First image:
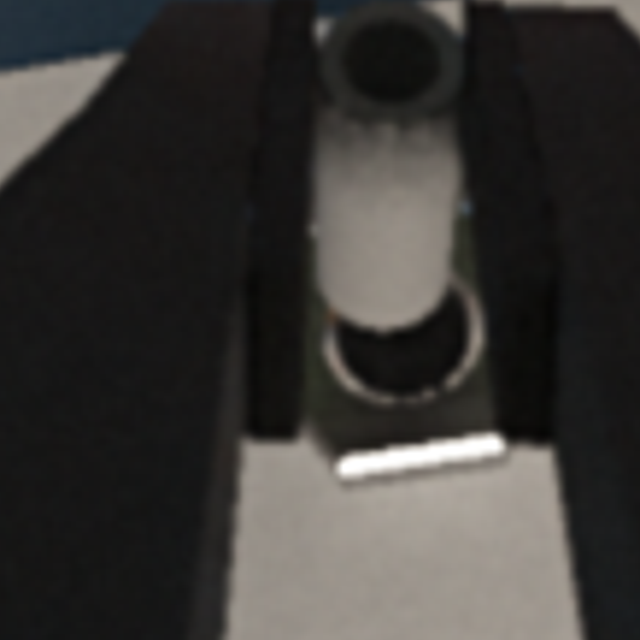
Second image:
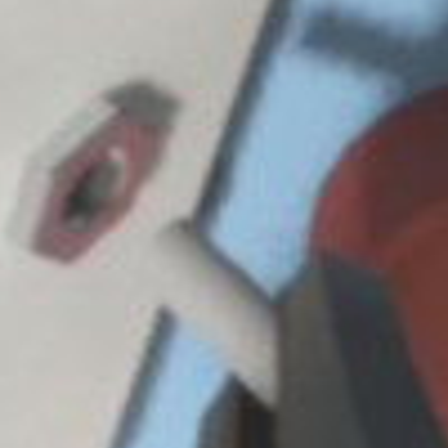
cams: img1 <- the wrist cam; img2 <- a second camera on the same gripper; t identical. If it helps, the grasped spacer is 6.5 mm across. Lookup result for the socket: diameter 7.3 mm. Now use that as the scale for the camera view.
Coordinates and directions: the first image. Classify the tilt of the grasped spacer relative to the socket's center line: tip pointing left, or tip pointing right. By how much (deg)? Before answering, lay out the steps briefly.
Tip at x=382, y=266
10 mm back along its center line: x=386, y=163
If it were straight, that would be at x=355, y=163
The difference has a component of 30.6 px right
At about 22.21 px/mm, that's 30.6 / 22.21 = 1.4 mm
Its back end leans asin(1.4 / 10) = 8° that way, so its tip points left
Final answer: Left, 8 degrees
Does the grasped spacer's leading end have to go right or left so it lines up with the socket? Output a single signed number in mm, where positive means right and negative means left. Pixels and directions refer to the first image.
+0.2
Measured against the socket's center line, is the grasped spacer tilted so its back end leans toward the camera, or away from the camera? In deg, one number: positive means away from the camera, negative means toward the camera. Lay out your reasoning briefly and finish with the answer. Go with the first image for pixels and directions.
Tip at x=382, y=266
10 mm back along its center line: x=386, y=163
If it were straight, that would be at x=355, y=163
The difference has a component of 7.7 px toward the camera
At about 19.29 px/mm, that's 7.7 / 19.29 = 0.4 mm
Its back end leans asin(0.4 / 10) = 2° that way, so its tip points away from the camera
Final answer: -2
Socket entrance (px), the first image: x=402, y=329
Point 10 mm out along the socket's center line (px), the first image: x=378, y=237
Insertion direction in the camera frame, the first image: [0.16, 0.57, 0.80]
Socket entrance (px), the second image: x=94, y=193
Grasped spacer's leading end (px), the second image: x=162, y=246
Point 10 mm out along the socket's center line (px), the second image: x=183, y=257
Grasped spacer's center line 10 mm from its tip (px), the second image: x=245, y=327
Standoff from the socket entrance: 8.1 mm
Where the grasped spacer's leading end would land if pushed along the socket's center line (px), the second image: x=90, y=193
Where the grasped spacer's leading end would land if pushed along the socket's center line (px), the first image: x=401, y=340
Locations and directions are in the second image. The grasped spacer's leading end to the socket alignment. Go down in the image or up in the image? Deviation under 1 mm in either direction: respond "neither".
neither
